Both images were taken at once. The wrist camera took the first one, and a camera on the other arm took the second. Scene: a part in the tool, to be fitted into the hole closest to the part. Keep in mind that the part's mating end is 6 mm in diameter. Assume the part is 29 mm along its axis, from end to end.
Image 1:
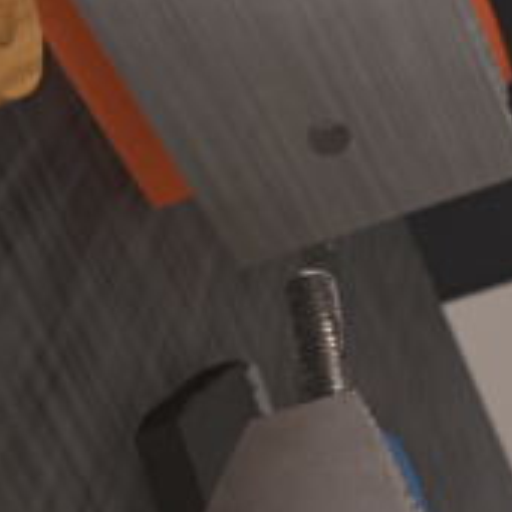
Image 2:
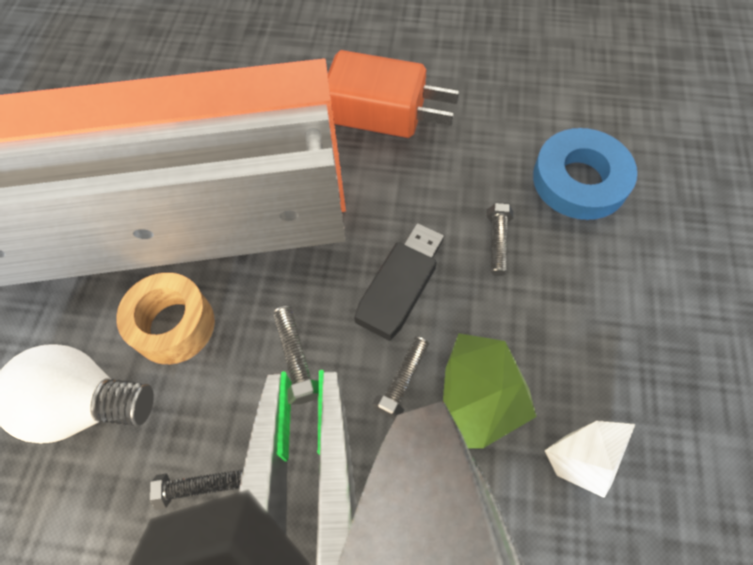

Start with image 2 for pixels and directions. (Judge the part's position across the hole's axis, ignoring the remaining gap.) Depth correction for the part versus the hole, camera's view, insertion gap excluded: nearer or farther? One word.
nearer
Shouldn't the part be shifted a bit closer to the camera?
Yes
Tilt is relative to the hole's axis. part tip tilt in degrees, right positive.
-10
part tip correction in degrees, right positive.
10
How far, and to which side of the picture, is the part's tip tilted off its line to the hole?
10° to the left
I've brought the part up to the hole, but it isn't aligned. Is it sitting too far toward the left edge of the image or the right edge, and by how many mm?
The left edge, 4.2 mm
